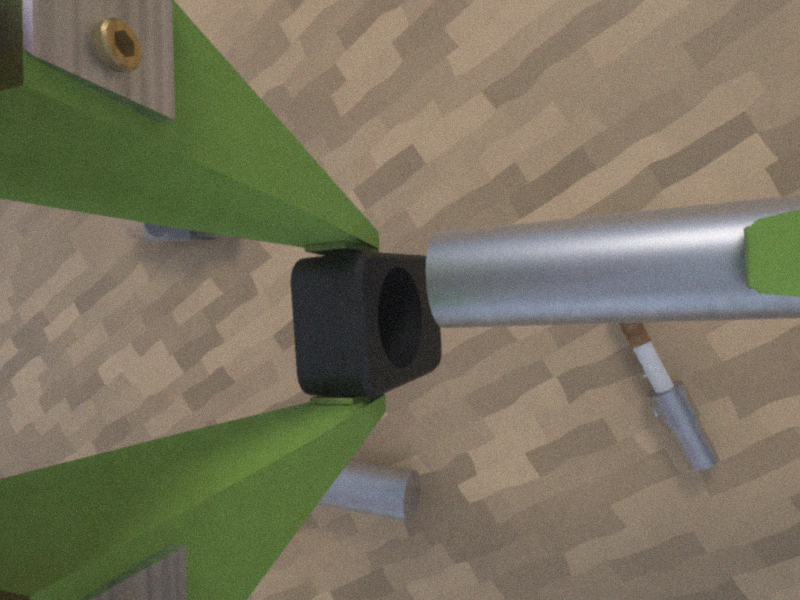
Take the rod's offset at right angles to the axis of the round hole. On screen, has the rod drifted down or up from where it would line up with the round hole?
Up
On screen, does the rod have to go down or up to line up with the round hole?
Down
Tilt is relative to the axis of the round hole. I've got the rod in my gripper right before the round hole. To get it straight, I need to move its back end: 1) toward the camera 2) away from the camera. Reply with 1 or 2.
1
